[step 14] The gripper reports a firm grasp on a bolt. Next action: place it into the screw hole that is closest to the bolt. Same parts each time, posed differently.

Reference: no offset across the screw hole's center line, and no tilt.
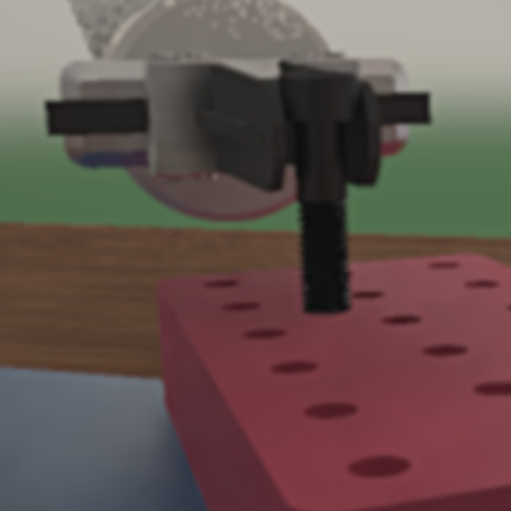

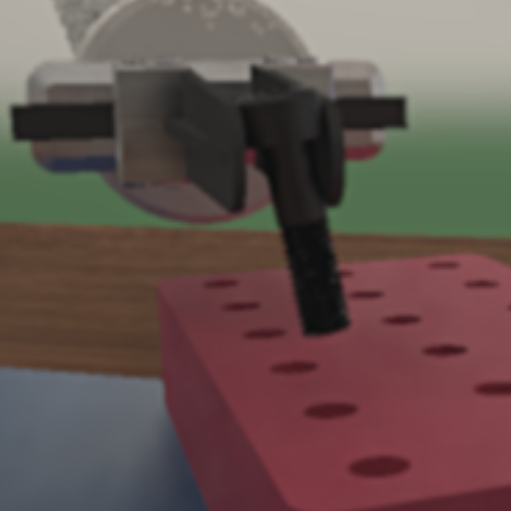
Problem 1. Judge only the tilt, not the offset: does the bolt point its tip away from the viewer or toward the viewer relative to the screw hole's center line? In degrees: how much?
away, 1 deg
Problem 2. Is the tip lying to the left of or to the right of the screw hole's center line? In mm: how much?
0 mm
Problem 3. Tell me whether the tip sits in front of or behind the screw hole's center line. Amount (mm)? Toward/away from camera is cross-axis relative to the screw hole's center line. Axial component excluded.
in front, 4 mm
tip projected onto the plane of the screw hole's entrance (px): (330, 416)

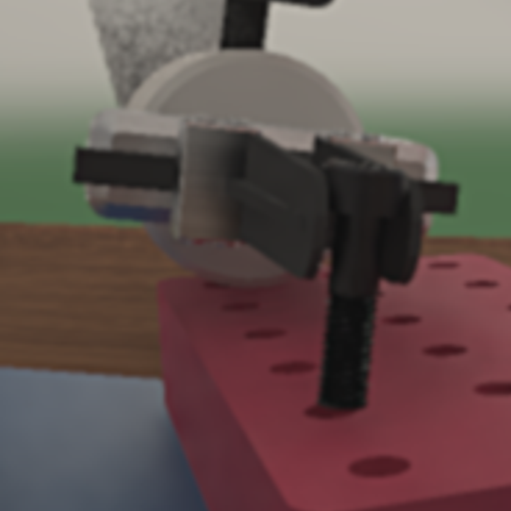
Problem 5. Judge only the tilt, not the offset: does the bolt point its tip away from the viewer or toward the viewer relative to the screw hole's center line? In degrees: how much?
toward, 2 deg
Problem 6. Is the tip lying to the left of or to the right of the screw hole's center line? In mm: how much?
right, 2 mm
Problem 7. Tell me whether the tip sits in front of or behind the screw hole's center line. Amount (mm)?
in front, 9 mm
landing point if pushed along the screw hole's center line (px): (342, 423)

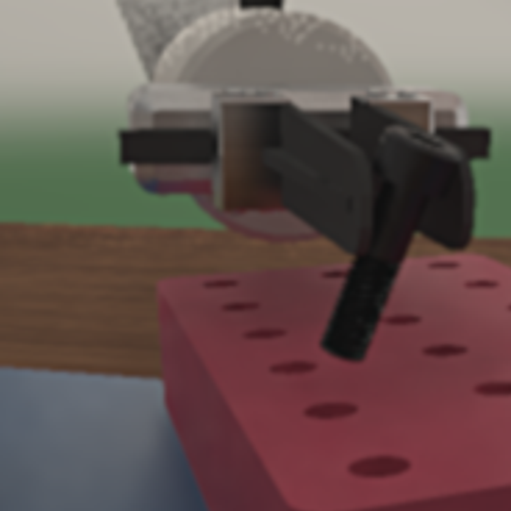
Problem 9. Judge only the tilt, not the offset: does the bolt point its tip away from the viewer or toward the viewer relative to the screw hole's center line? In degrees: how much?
away, 6 deg
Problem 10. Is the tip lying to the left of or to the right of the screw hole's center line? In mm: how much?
right, 2 mm
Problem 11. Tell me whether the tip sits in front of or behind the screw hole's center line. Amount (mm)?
behind, 4 mm
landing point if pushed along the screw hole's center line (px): (343, 403)

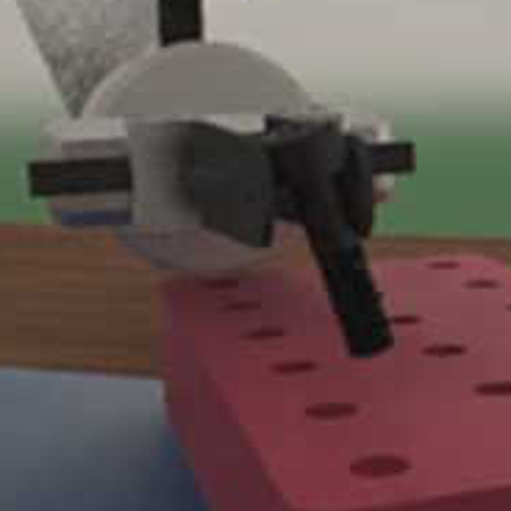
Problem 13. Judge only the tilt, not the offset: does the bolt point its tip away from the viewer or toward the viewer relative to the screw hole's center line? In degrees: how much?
away, 4 deg
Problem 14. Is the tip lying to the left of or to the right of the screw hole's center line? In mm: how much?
right, 8 mm
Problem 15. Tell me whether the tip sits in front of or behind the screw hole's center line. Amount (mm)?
behind, 1 mm
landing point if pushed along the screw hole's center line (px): (374, 406)

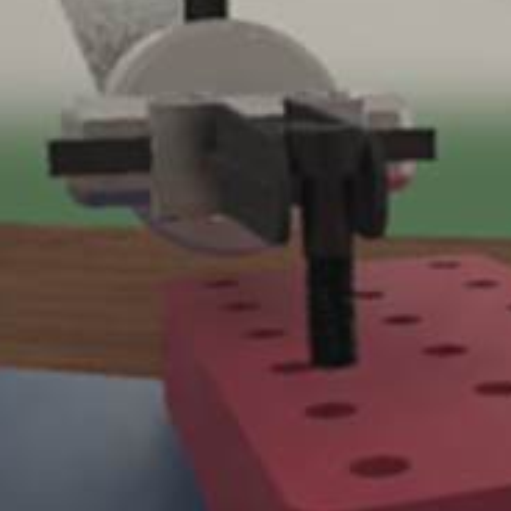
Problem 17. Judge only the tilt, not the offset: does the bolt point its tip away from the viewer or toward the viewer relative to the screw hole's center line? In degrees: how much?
0 deg
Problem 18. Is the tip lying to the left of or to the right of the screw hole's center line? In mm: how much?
right, 1 mm
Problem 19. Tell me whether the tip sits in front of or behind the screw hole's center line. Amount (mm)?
in front, 5 mm
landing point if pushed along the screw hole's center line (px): (335, 417)

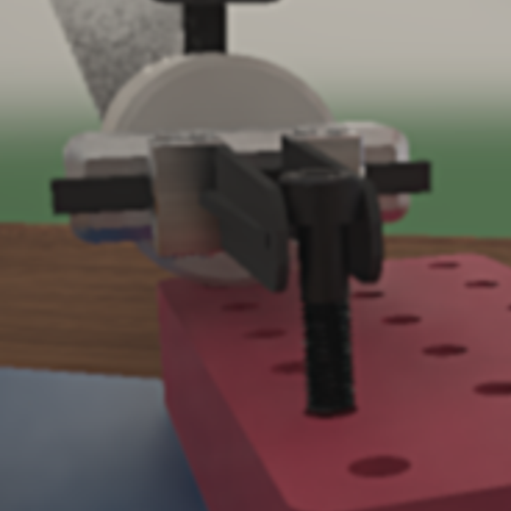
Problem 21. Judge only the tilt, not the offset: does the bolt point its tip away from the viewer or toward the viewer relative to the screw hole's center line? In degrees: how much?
0 deg
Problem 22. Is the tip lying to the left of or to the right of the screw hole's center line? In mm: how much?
0 mm
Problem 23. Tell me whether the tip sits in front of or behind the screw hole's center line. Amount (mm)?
0 mm
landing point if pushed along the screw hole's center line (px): (331, 410)

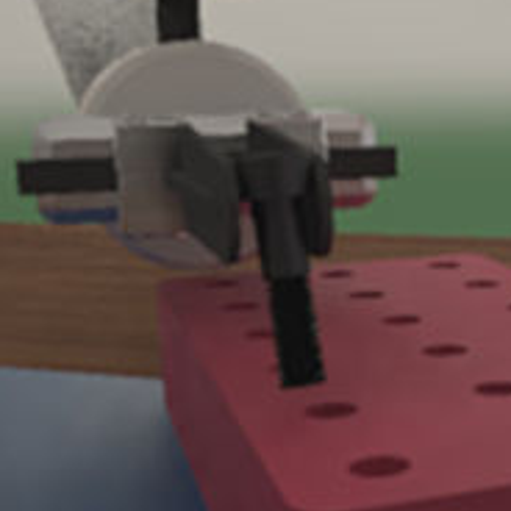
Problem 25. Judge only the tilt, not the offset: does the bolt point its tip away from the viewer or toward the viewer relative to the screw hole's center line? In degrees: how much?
toward, 7 deg
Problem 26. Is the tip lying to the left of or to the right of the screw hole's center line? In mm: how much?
left, 5 mm
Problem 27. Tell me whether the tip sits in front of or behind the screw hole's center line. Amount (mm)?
behind, 2 mm
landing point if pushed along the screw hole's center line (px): (304, 409)
